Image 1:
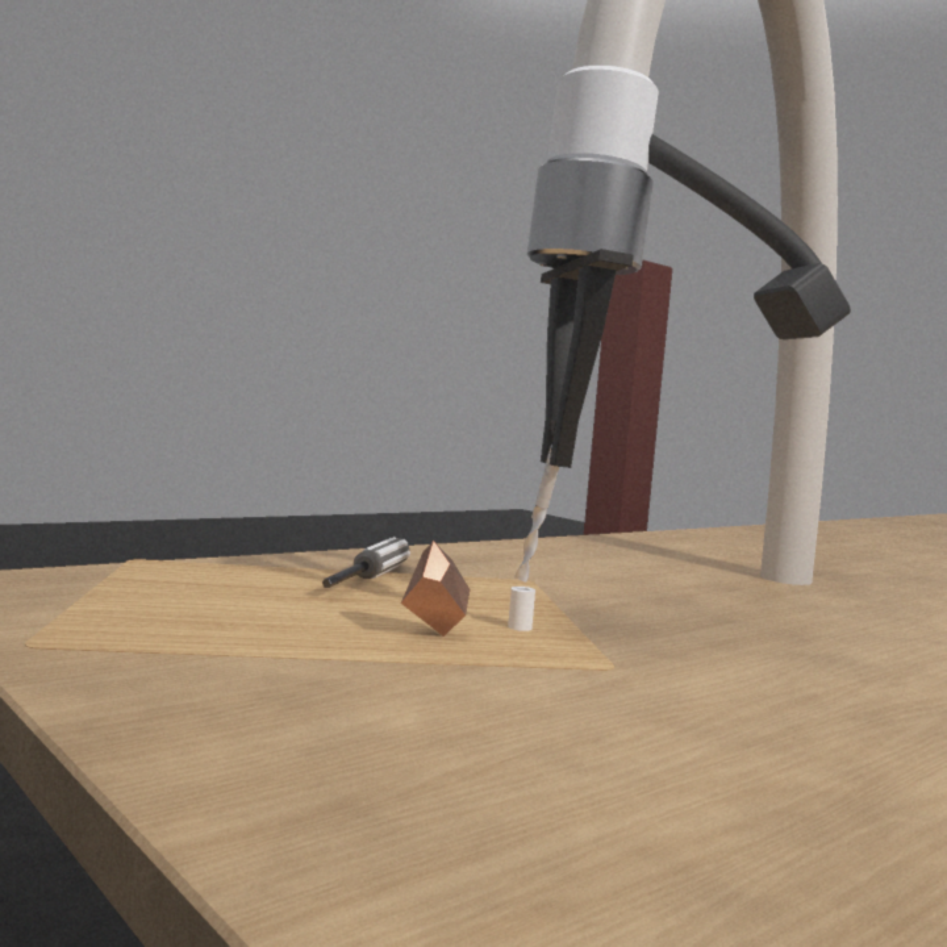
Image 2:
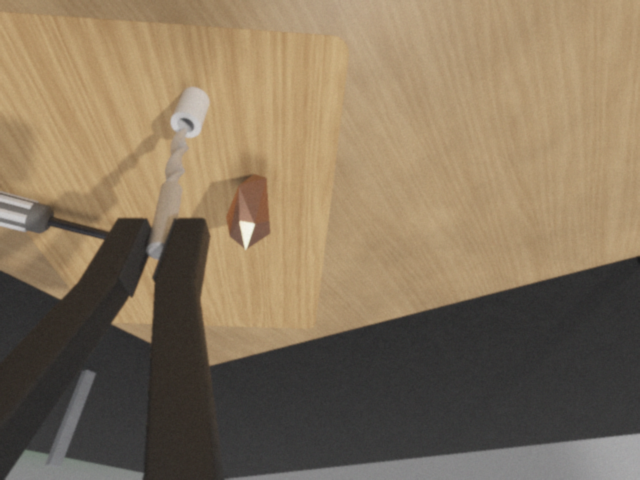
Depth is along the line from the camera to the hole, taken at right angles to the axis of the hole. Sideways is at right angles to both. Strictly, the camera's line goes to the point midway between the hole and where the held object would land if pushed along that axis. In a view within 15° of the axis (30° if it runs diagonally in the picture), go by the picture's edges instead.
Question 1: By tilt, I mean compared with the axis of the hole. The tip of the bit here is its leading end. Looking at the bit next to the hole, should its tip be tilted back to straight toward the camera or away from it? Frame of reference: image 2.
Its tip should be tilted back toward the camera.
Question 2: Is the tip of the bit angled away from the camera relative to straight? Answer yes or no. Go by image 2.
yes
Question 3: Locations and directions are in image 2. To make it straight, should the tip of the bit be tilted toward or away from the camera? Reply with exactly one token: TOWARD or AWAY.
TOWARD
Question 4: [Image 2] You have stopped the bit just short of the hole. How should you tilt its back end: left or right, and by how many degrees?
Left, 4°
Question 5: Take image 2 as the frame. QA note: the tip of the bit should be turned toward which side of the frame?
Right
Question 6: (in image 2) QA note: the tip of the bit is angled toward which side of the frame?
Left
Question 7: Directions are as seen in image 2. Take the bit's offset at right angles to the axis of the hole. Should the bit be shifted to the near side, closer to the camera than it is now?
Yes
